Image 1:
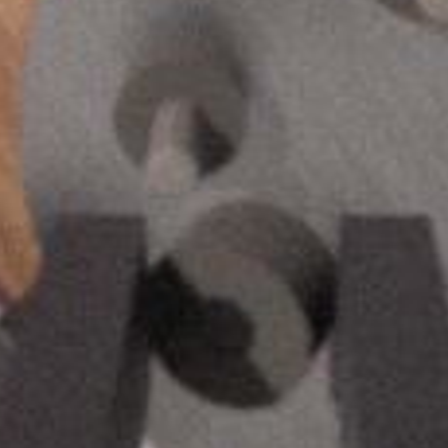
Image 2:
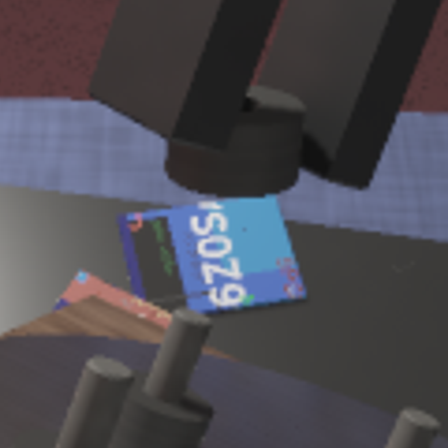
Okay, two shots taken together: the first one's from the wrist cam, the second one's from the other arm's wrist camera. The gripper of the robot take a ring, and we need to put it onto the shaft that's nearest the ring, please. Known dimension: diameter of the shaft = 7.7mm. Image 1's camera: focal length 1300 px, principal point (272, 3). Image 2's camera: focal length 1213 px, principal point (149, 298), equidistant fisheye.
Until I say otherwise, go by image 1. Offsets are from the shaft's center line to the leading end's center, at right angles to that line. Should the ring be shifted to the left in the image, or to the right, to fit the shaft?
It should be shifted to the left.
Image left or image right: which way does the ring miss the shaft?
Image right
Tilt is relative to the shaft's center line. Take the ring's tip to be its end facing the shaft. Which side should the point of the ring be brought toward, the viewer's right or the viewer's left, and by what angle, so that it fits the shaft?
The viewer's left, 21°
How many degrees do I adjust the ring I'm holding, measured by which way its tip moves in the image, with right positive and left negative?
-21°
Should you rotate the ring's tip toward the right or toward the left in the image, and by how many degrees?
Toward the left, 21°
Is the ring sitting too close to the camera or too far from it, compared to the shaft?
Too close
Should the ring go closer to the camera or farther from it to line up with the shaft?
Farther
